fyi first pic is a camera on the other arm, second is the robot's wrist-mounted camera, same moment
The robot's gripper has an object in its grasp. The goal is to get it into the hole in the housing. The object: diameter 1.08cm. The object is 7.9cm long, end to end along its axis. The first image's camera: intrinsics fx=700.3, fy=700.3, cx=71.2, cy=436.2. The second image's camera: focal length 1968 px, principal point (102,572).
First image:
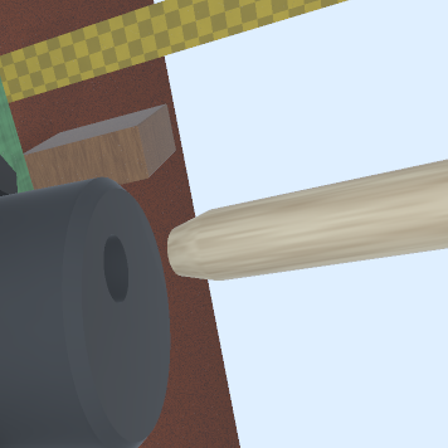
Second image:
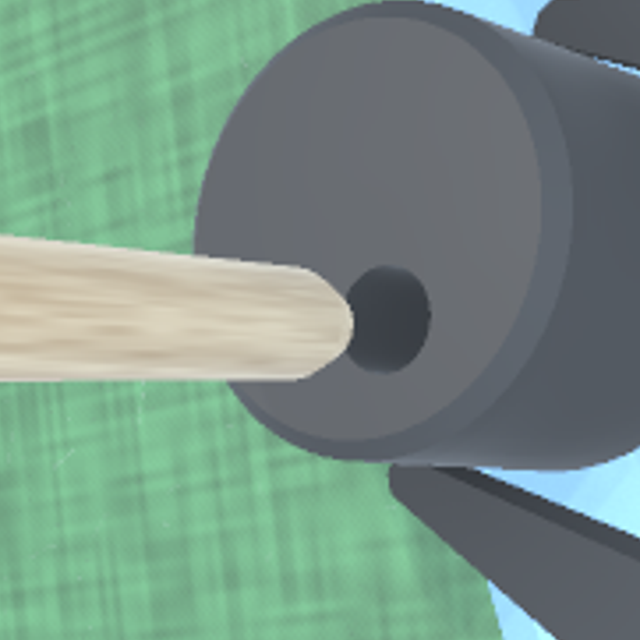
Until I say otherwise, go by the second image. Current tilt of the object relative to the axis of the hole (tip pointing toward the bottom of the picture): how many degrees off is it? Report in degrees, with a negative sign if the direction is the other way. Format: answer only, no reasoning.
-2
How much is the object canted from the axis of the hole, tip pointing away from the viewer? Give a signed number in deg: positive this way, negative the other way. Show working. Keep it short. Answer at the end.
If it were straight, the object would be seen about 37° from end-on
It's seen about 25° from end-on
Its tail end leans 37 - 25 = 12° toward the viewer, so its tip points away from the viewer
Answer: +12
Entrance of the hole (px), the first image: (116,269)
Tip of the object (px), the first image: (179,251)
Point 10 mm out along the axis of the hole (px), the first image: (174,261)
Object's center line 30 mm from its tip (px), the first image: (378,216)
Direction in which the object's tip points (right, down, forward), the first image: [-0.79, 0.00, 0.61]
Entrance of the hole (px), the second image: (384,319)
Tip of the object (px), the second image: (318,324)
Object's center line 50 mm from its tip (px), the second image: (45,310)
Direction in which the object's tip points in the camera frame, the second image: [0.51, -0.09, 0.85]
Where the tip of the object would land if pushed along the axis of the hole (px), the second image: (380,333)
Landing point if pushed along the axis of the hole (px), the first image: (116,260)
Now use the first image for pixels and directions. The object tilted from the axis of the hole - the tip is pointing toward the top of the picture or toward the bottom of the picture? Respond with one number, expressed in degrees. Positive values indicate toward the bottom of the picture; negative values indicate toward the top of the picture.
+2
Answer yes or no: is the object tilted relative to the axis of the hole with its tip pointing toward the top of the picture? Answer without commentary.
No
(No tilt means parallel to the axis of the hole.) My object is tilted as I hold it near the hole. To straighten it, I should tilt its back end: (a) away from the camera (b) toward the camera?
a
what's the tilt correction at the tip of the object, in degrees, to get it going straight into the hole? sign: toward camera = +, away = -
+12°
